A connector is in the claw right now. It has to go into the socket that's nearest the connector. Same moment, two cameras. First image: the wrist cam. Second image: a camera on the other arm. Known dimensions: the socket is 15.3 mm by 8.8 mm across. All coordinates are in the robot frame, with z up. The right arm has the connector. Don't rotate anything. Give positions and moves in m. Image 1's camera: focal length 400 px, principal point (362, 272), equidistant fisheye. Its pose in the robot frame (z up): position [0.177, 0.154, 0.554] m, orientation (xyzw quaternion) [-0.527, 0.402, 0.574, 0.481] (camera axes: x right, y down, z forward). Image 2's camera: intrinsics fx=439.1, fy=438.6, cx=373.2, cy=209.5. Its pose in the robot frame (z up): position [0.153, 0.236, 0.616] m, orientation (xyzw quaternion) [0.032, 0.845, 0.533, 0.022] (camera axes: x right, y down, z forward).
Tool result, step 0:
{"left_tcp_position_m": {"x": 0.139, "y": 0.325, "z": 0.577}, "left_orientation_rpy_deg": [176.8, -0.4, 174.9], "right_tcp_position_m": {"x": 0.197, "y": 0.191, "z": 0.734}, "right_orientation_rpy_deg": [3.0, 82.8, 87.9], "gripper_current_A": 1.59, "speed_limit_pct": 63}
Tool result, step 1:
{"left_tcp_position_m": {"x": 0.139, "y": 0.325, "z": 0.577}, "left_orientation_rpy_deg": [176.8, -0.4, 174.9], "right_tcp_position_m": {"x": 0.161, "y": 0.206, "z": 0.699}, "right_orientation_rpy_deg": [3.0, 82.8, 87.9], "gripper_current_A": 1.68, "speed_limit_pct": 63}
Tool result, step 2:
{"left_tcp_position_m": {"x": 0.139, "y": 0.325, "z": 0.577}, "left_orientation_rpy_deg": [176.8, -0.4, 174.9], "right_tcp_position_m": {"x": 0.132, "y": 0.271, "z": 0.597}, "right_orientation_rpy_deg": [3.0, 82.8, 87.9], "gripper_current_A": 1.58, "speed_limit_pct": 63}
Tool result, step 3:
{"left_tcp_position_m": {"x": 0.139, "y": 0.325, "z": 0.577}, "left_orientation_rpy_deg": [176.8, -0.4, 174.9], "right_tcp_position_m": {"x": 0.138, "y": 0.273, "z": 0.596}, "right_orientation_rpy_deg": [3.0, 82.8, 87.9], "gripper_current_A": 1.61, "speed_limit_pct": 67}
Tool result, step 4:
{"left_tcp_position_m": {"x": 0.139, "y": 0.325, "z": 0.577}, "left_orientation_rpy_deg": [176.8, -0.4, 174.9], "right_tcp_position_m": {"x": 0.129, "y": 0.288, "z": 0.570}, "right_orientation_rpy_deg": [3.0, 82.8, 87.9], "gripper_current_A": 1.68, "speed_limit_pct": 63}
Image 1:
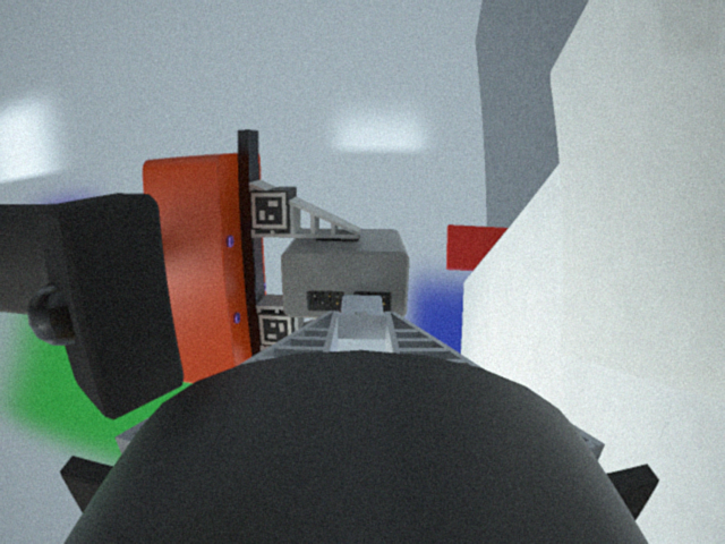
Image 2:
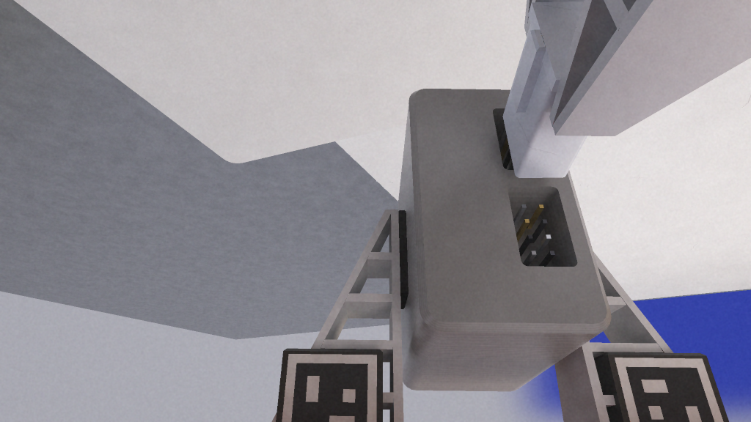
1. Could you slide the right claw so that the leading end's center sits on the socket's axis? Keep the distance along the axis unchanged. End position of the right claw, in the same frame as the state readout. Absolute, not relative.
{"x": 0.129, "y": 0.288, "z": 0.566}
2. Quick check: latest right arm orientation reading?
[3.0, 82.8, 87.9]
